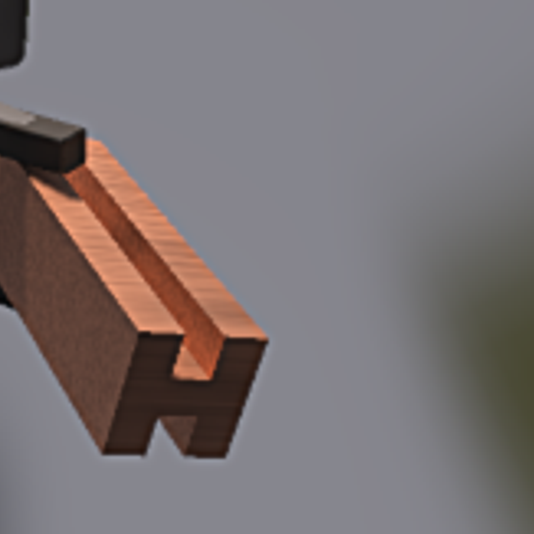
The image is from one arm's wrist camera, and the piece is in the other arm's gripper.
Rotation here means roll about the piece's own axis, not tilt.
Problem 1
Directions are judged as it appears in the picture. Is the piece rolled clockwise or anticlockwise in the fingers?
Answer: Clockwise

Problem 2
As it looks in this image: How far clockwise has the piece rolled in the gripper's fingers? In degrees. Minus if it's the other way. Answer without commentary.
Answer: 16

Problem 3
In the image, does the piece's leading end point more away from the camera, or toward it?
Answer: Toward

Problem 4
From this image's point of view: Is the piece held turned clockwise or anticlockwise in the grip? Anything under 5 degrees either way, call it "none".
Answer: Clockwise
